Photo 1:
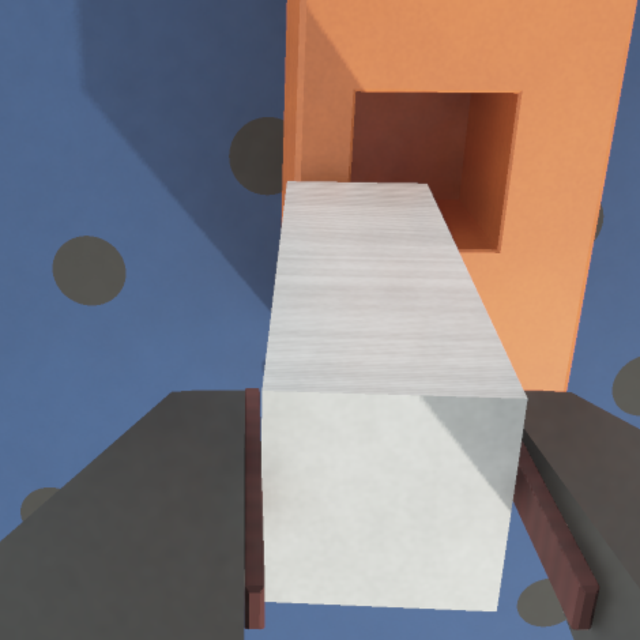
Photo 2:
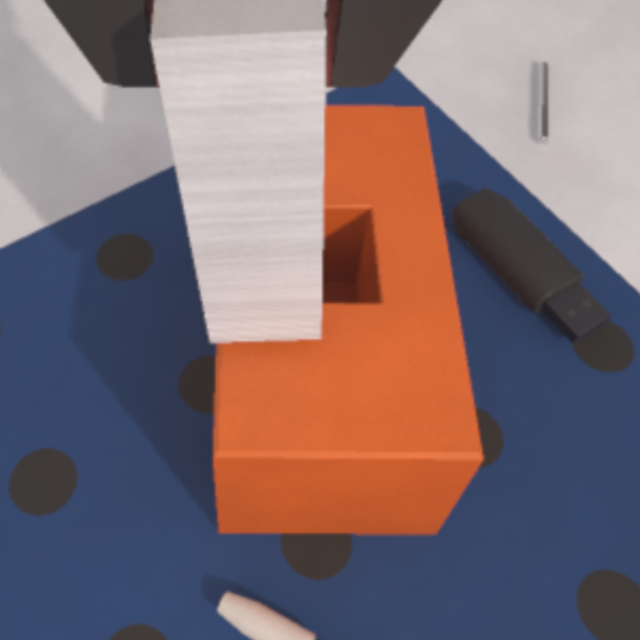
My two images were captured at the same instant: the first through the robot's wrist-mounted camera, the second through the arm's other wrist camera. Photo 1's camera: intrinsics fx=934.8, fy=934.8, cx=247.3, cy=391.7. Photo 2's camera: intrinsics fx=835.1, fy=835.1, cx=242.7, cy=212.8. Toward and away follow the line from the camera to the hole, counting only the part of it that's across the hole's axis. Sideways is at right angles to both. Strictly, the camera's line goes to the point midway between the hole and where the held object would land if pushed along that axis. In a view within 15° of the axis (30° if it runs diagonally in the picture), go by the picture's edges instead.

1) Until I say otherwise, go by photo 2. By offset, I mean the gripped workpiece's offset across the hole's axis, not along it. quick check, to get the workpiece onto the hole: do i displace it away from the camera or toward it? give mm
away from the camera, 12.7 mm

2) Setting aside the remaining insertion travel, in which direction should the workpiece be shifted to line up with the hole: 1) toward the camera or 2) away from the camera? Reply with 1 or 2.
2

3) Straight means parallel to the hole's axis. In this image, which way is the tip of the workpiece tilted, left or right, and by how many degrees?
Right, 4 degrees

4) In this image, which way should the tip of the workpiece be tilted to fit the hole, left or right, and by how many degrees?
Left, 4 degrees

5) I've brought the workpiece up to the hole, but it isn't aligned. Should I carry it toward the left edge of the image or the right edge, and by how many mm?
The right edge, 10.2 mm

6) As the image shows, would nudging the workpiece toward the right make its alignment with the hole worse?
No
